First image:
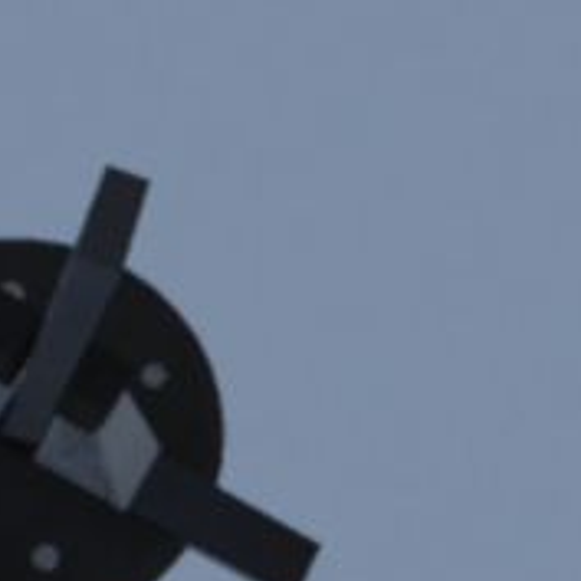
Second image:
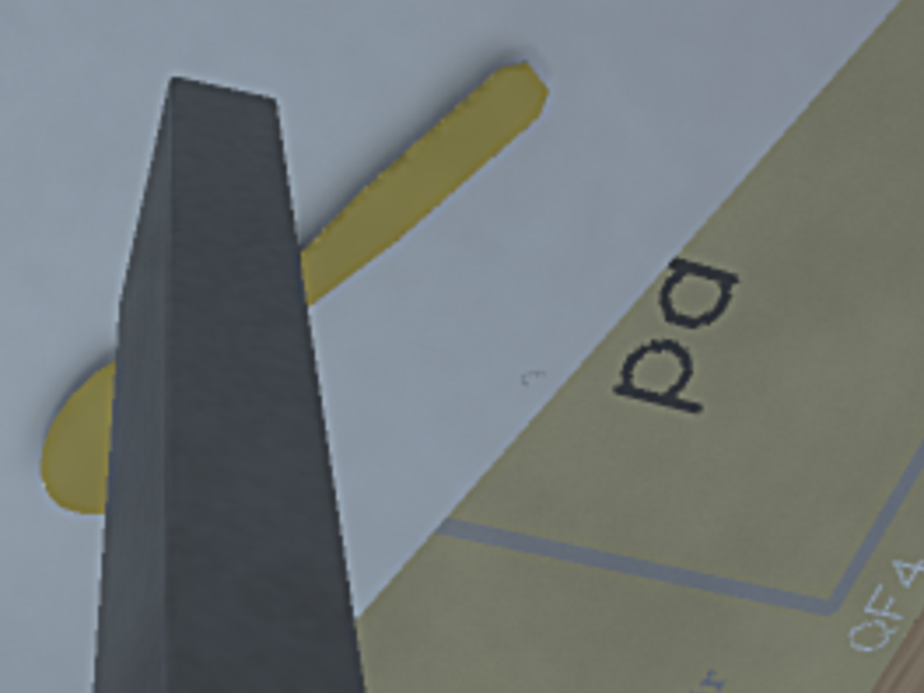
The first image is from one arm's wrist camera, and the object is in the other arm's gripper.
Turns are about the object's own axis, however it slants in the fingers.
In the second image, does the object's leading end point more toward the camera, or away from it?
away
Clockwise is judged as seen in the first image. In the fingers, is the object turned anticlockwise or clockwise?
anticlockwise
